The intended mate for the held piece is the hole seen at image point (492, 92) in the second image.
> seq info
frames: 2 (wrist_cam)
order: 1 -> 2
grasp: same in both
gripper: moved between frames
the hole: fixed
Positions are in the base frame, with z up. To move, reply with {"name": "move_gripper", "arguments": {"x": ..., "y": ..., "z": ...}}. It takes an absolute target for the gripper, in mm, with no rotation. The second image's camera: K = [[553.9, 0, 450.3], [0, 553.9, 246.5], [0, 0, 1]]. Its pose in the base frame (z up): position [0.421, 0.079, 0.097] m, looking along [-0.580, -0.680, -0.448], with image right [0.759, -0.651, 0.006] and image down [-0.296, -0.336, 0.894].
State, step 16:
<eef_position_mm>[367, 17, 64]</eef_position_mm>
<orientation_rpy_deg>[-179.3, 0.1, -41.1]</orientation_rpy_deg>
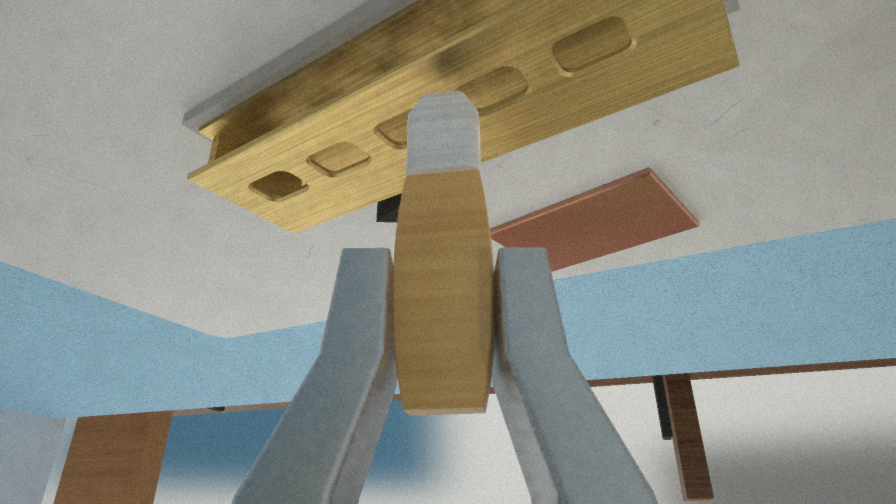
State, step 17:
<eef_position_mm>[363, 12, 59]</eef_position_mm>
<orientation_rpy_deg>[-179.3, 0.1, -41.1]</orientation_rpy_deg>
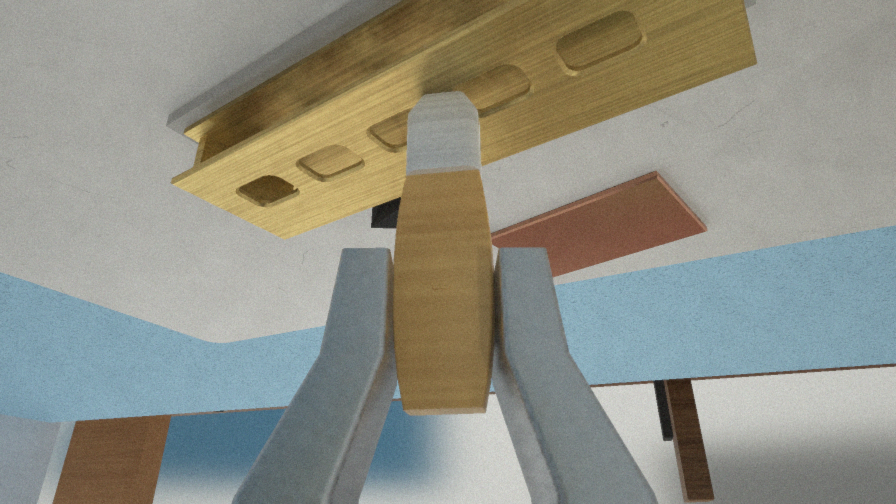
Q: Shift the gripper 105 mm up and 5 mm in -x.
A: {"name": "move_gripper", "arguments": {"x": 358, "y": 12, "z": 164}}
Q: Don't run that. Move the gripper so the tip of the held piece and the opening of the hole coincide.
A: {"name": "move_gripper", "arguments": {"x": 372, "y": 8, "z": 59}}
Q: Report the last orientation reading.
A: [-179.3, 0.1, -41.1]
